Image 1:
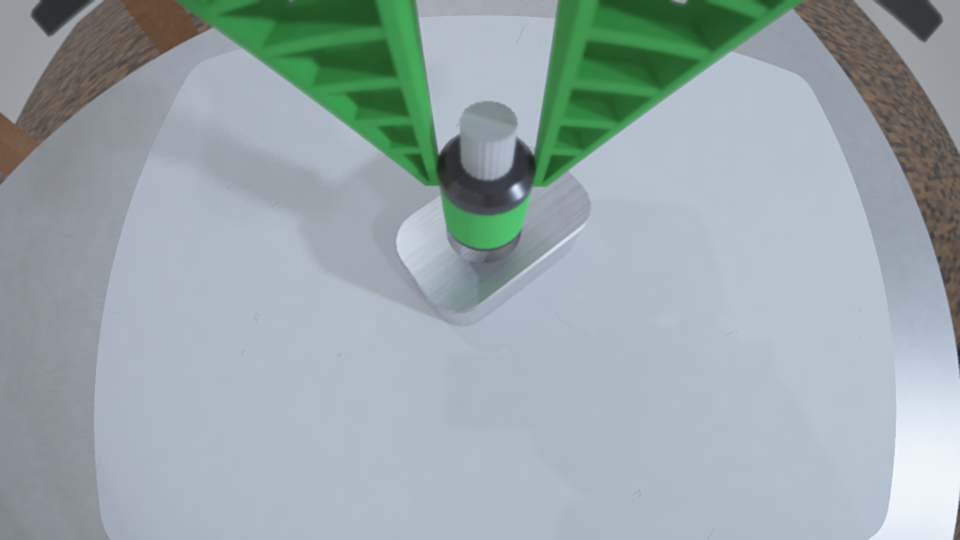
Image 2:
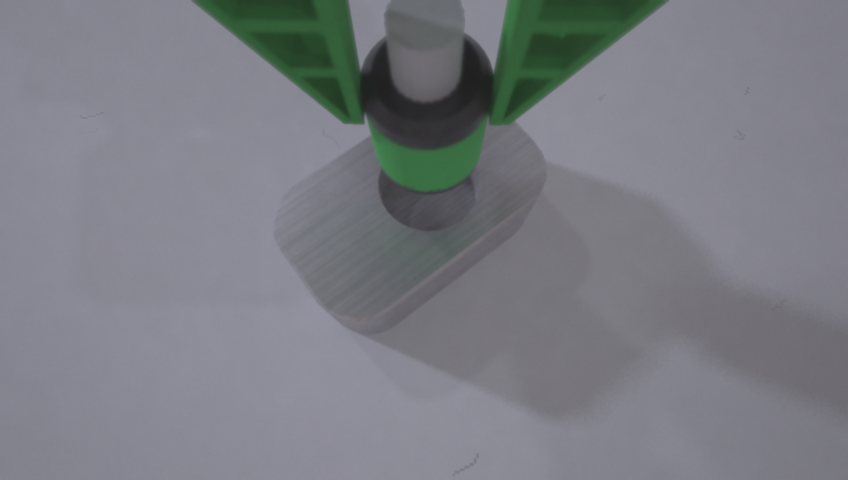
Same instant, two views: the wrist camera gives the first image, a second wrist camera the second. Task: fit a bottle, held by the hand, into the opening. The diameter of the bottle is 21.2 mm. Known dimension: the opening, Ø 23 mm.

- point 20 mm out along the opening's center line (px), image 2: (429, 139)
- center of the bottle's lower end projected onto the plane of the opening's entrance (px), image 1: (484, 234)
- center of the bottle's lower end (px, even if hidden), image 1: (484, 218)
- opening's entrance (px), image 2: (428, 183)
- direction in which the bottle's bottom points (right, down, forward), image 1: [-0.01, 0.33, 0.94]
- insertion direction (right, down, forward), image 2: [0.01, 0.30, 0.95]
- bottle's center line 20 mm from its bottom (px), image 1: (486, 177)
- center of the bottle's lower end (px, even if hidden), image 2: (428, 150)
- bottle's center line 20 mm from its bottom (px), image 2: (426, 97)

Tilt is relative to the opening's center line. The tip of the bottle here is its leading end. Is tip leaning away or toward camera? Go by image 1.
toward

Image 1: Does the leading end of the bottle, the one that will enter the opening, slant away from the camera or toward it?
toward

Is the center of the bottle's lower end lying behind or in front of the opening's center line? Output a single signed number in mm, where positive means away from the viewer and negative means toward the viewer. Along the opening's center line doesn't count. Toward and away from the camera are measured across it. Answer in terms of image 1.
-2.3

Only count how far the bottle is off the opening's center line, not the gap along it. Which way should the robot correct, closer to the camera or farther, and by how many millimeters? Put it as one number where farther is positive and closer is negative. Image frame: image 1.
+2.3 mm
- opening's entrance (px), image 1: (483, 227)

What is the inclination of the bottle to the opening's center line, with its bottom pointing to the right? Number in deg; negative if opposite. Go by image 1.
-1

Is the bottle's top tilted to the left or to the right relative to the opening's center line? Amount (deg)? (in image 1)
1° right
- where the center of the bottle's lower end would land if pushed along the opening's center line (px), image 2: (428, 173)
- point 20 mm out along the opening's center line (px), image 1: (483, 195)

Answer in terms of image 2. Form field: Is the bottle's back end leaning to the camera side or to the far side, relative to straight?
The back end leans 2° to the camera side.
